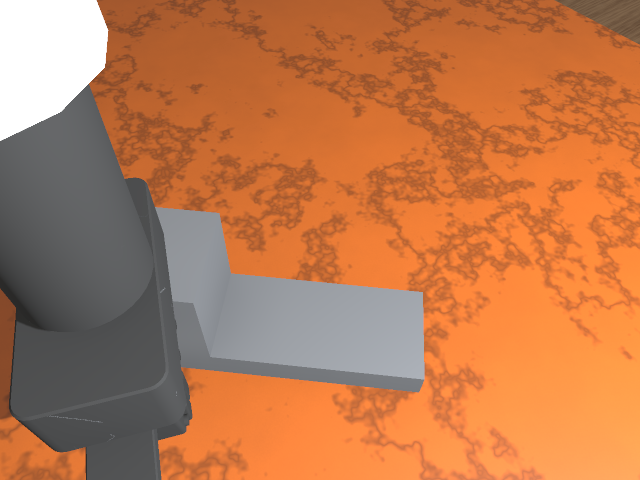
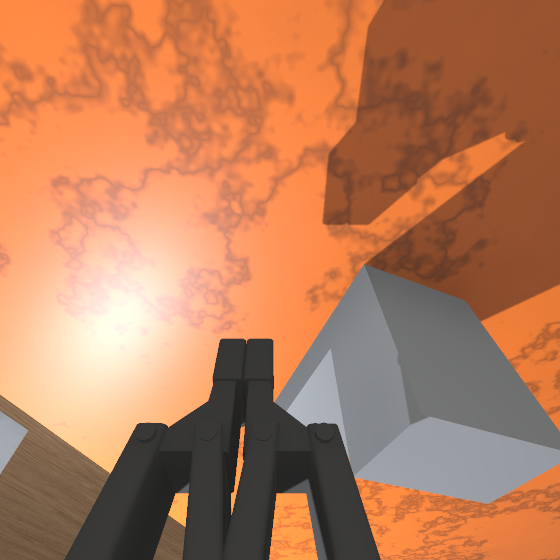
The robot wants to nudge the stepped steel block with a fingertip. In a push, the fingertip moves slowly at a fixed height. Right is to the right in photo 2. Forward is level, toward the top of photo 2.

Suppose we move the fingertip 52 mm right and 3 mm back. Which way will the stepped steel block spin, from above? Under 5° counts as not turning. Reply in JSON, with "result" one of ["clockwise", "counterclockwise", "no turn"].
{"result": "clockwise"}
